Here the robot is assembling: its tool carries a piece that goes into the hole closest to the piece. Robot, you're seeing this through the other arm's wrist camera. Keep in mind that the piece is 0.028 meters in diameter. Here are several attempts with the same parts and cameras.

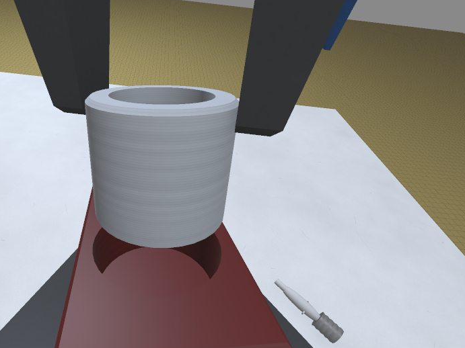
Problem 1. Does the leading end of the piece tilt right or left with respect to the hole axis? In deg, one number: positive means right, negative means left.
0
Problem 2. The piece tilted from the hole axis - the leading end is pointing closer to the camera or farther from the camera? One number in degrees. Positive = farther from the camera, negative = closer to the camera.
0
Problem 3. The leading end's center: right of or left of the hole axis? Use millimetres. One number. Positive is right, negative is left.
0.3
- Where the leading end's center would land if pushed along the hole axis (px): [157, 242]
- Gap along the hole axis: 10.8 mm

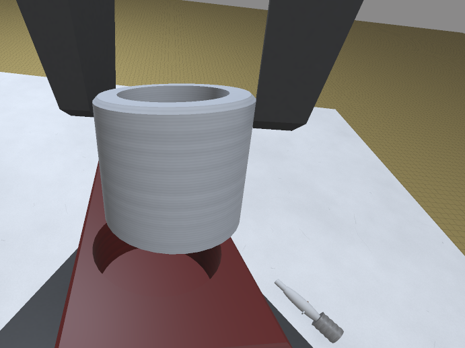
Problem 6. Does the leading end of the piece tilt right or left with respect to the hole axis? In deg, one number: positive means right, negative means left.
2
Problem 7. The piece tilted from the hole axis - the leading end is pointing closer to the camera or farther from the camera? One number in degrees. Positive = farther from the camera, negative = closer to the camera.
0
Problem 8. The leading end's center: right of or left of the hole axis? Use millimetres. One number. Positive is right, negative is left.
2.9
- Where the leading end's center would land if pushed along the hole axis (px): [168, 249]
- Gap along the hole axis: 11.5 mm

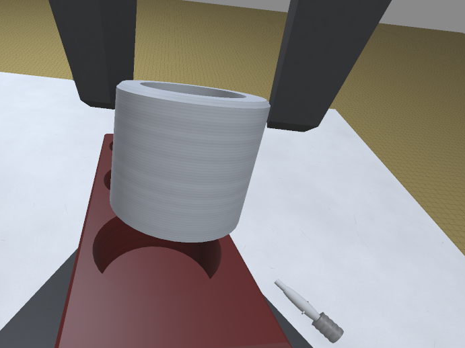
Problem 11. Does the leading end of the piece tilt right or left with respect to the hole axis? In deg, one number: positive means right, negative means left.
-5
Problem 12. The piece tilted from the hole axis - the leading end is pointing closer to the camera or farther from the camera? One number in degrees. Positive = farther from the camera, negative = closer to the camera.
-3
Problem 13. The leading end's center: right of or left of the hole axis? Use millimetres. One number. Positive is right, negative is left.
3.5
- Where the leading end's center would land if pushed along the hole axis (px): [171, 243]
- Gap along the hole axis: 11.8 mm

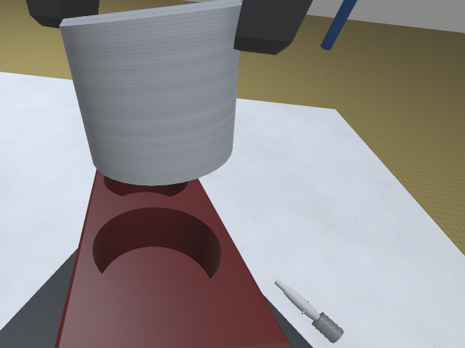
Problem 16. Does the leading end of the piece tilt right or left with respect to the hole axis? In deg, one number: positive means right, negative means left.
6
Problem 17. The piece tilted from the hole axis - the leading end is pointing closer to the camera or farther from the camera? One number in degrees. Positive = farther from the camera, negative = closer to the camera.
7
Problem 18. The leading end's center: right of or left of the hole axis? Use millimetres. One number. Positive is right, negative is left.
0.2
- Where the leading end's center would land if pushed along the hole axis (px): [157, 240]
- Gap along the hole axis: 24.5 mm

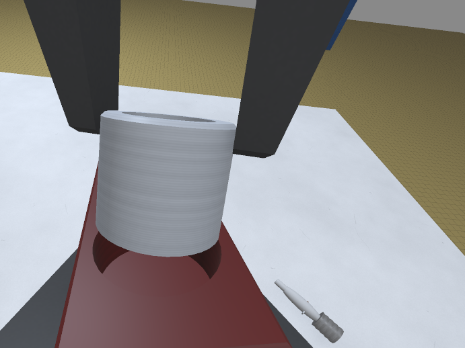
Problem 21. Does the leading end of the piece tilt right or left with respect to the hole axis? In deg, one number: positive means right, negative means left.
-4
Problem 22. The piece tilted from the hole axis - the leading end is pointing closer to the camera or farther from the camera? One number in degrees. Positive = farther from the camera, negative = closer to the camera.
-11
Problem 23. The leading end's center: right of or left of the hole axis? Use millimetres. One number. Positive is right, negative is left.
0.0
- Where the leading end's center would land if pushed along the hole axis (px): [156, 242]
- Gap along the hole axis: 6.0 mm

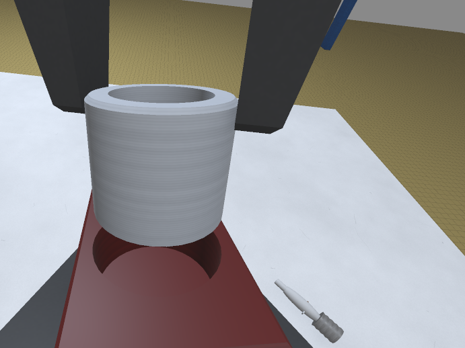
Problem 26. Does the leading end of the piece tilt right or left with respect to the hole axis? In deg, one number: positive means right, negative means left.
0
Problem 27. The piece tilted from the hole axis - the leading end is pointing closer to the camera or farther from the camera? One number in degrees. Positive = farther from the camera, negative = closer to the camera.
0
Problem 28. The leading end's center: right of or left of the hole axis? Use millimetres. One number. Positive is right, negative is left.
0.0
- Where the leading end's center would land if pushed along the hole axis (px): [156, 242]
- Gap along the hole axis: 11.0 mm

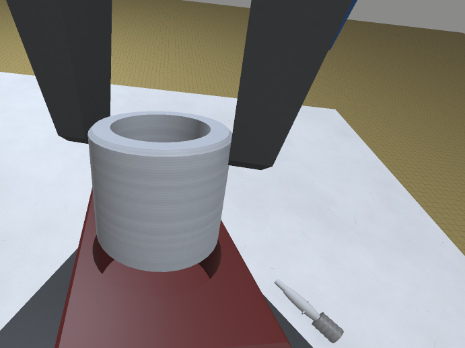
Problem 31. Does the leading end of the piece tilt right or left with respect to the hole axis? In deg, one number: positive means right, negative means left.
0
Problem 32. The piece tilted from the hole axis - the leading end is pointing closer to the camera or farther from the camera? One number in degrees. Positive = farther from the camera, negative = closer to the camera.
0
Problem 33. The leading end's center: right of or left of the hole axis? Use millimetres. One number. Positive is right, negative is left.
0.0
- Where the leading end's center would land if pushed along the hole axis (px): [156, 241]
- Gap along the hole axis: 4.6 mm

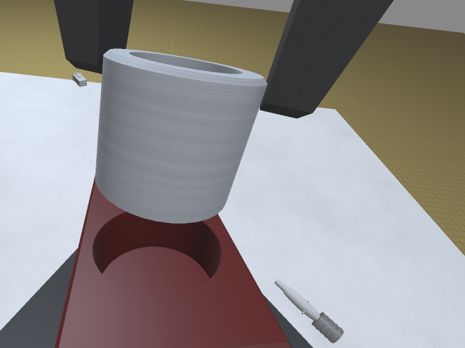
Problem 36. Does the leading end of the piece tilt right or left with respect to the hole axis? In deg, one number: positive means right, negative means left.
-8
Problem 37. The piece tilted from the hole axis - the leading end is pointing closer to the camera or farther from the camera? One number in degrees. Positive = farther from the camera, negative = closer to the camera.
2
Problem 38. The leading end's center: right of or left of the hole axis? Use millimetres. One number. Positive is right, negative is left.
0.6
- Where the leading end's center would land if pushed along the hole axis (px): [159, 241]
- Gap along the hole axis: 16.7 mm
